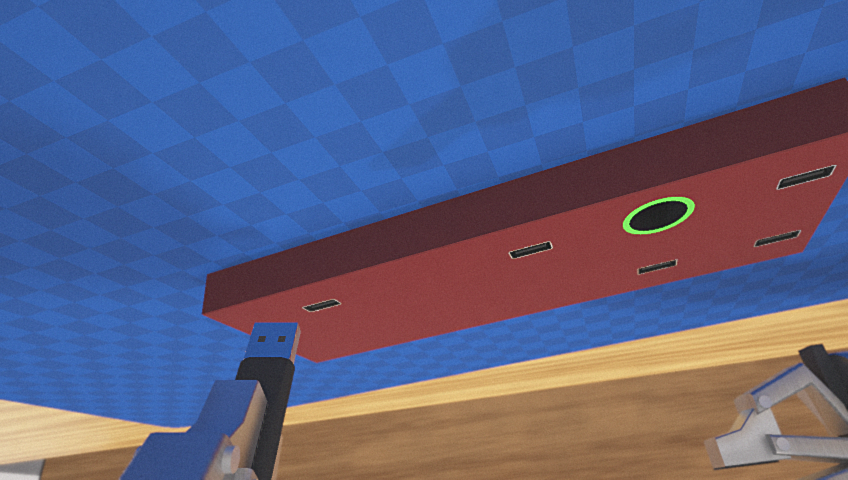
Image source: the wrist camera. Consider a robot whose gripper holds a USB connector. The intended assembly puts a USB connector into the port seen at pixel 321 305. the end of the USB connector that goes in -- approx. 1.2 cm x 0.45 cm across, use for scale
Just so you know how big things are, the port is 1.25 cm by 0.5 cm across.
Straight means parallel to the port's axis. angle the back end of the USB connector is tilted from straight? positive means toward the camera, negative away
+15.1°
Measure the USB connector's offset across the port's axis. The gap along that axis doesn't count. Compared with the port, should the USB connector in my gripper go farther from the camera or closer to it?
It should go farther from the camera.
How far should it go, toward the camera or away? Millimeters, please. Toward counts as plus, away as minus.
-29.6 mm
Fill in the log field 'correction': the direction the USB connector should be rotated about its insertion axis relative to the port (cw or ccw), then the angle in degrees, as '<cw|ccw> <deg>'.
ccw 22.9
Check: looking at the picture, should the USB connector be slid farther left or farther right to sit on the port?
Farther right
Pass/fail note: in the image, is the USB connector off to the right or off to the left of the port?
Off to the left
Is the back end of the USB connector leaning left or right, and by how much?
Left, 8.7°
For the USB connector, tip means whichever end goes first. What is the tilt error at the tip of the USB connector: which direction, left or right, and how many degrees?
Right, 8.7°
